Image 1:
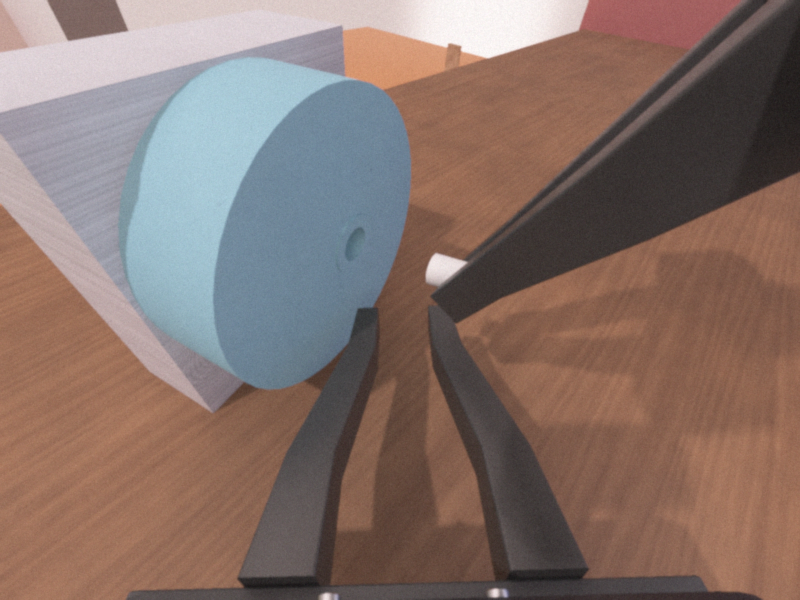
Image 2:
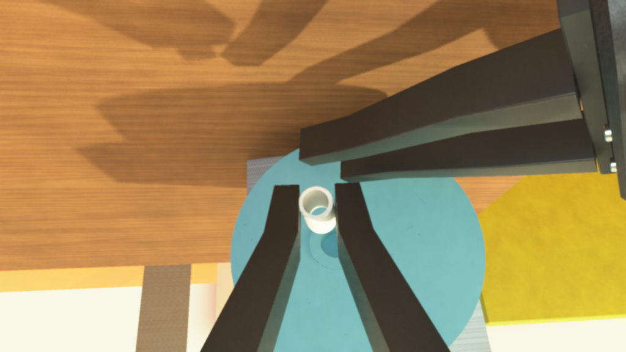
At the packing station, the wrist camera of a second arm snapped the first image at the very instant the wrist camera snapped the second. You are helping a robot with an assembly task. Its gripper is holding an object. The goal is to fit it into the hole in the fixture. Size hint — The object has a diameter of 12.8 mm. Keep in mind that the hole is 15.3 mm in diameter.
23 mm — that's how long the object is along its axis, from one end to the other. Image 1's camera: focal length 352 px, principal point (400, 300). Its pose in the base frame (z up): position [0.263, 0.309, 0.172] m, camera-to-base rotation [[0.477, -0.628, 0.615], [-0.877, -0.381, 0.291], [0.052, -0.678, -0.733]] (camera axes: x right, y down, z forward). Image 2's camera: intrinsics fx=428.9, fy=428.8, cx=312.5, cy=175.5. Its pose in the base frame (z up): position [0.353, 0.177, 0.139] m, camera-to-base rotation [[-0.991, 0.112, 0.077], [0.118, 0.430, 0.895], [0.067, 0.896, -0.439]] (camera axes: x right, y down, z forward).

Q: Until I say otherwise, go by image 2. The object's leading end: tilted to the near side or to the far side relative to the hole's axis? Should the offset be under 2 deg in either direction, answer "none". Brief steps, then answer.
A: If it were straight, the object would be seen about 21° from end-on
It's seen about 15° from end-on
Its rear end leans 21 - 15 = 6° to the near side, so its leading end points to the far side
Final answer: far side
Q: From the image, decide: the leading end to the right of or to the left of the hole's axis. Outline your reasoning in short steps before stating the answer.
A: Leading end at (321, 218), hole at (336, 242)
Gap along the axis ≈ 34.7 mm
Pushed straight in, it lands at (328, 242)
Its miss has a component of 7.4 px left
Scale that way ≈ 2.06 px/mm
Offset = 7.4 / 2.06 = 3.6 mm
Final answer: left
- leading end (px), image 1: (432, 268)
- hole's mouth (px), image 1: (355, 244)
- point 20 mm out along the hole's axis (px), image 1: (396, 260)
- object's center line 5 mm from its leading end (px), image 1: (443, 272)
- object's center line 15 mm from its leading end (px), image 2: (317, 208)
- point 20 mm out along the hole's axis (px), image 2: (333, 229)
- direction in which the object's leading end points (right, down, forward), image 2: [0.11, 0.34, 0.93]
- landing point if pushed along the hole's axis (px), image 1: (360, 240)
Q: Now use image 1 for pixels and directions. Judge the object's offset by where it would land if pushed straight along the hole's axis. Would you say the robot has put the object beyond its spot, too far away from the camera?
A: Yes
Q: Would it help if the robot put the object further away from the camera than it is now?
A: No
